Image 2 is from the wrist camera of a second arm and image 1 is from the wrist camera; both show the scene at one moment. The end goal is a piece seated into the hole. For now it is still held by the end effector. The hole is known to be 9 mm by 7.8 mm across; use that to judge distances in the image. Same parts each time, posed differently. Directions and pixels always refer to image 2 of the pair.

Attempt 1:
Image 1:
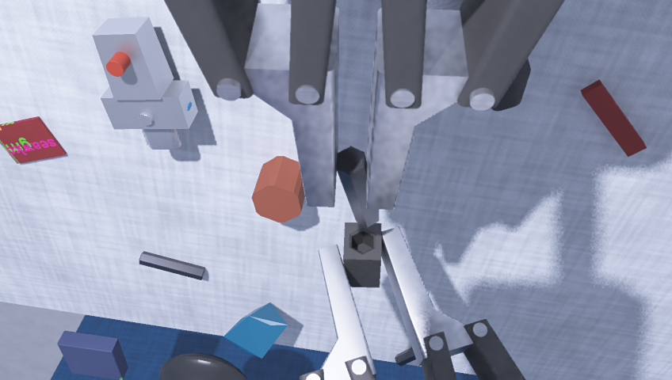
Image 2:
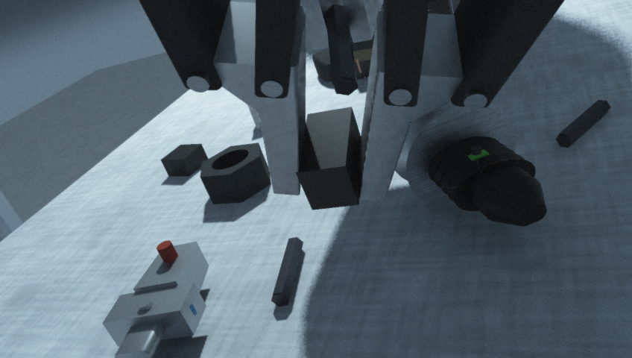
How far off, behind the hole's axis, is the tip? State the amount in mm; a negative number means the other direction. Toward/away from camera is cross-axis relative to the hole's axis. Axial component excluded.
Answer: -1.6
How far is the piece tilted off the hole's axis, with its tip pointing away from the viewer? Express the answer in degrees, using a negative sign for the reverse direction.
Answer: 6
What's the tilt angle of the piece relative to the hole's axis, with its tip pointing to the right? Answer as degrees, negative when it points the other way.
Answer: 10
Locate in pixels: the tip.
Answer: (345, 87)

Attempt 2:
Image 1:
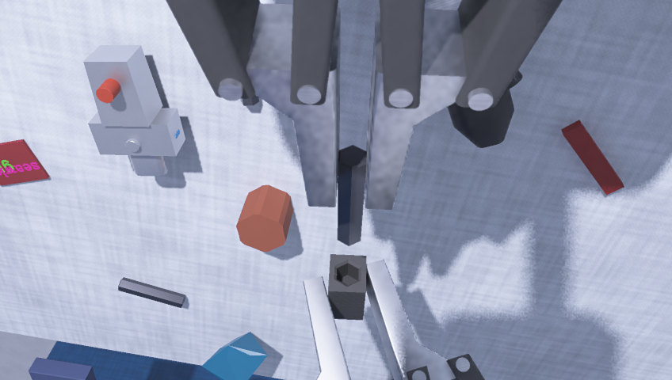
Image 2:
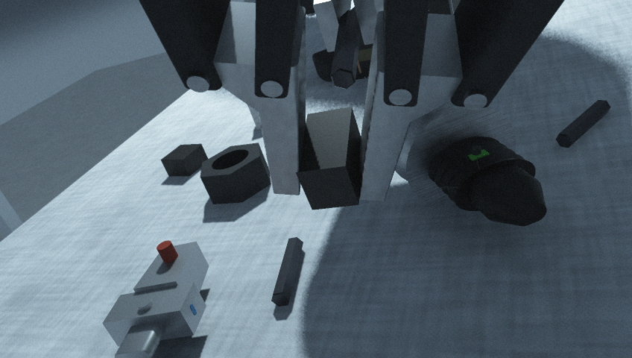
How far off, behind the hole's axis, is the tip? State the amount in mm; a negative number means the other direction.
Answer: 0.0
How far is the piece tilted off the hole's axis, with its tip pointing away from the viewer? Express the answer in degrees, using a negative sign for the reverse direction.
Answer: 0
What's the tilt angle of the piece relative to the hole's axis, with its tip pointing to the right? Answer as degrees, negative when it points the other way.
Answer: 0
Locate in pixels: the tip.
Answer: (342, 79)
